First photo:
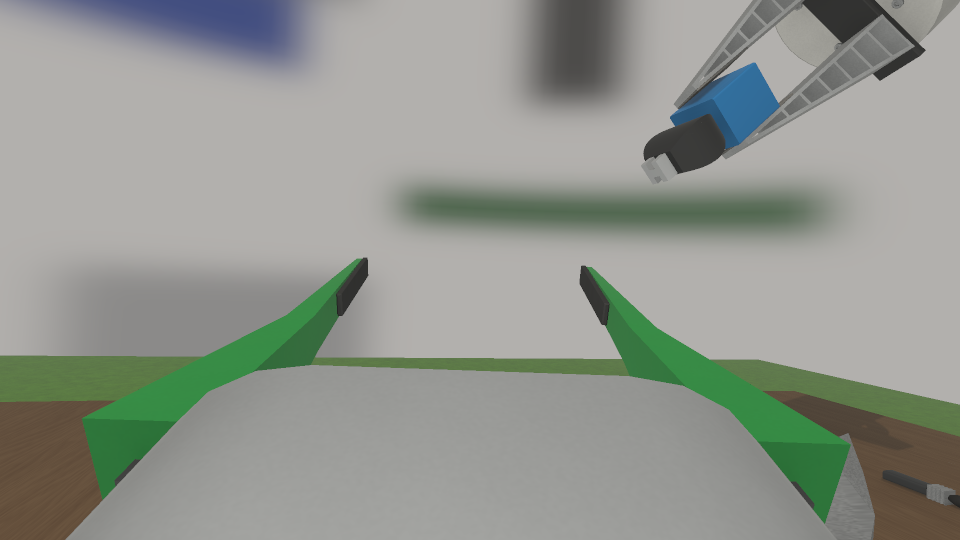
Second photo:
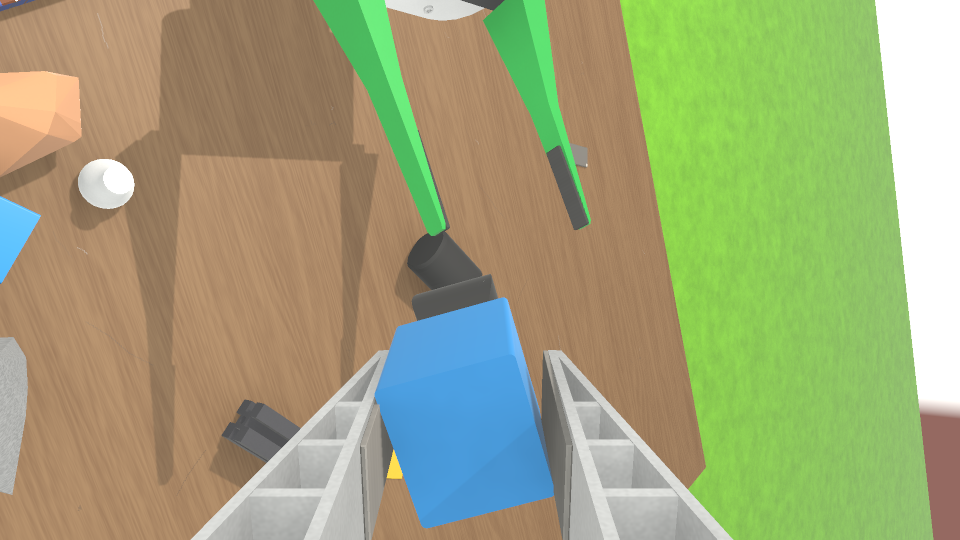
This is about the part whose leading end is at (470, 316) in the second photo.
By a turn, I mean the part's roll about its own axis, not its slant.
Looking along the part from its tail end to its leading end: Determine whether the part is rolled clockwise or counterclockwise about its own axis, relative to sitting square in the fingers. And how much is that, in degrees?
16° counterclockwise
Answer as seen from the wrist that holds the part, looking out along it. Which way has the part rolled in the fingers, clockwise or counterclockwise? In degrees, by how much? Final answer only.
16° counterclockwise
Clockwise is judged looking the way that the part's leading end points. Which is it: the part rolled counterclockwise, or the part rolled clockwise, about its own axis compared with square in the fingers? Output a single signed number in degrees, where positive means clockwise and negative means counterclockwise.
-16
